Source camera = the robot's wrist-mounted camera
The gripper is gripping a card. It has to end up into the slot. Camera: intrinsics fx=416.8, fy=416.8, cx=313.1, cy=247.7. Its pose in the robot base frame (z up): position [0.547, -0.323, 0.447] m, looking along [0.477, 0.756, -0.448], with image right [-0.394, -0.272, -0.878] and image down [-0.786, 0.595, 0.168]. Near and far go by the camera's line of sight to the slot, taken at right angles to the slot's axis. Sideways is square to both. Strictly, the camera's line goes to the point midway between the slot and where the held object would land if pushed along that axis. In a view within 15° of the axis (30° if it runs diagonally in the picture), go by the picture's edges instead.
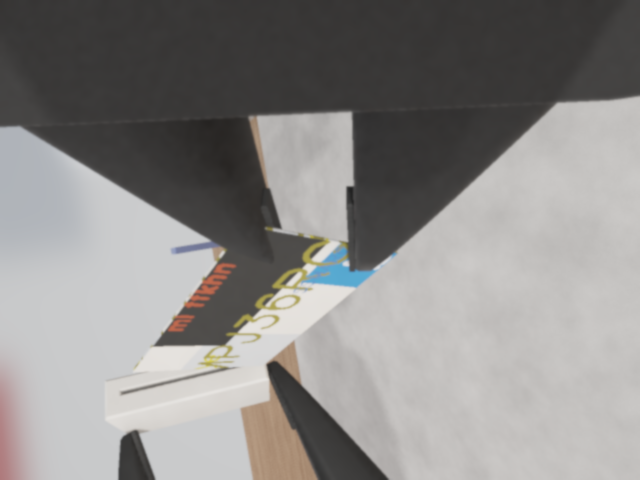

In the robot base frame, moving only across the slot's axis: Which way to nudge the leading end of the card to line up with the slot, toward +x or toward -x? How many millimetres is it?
3.9 mm +x

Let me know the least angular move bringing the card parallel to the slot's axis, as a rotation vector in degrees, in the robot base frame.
[-31, 1, 3]

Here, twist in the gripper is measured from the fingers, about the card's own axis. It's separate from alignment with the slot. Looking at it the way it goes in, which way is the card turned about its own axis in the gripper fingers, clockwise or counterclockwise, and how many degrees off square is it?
24.4° counterclockwise

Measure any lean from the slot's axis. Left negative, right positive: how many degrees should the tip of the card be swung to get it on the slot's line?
29.7°

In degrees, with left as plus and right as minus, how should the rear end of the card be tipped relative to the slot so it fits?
+29.7°

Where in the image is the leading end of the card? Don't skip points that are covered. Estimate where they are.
(204, 367)

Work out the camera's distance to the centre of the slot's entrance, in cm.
19.2 cm

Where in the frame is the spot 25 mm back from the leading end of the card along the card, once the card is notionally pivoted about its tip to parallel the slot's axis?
(194, 345)

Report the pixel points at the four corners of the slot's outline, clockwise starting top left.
(121, 390), (251, 359), (252, 363), (121, 394)

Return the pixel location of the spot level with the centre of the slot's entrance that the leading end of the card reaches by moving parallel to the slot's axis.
(208, 378)

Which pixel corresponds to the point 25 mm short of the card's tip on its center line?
(232, 339)

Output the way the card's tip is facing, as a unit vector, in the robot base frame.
[0.05, 0.94, 0.32]

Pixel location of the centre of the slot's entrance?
(189, 376)

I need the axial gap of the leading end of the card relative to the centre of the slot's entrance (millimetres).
14.6

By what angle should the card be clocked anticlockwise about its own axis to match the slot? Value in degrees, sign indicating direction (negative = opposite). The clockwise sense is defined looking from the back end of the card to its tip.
-0.4

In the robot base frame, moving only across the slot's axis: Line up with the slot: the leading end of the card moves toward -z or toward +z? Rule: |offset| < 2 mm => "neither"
+z

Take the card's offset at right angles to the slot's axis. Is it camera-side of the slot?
Yes.

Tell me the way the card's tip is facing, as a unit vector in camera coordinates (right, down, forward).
[-0.56, 0.57, 0.59]
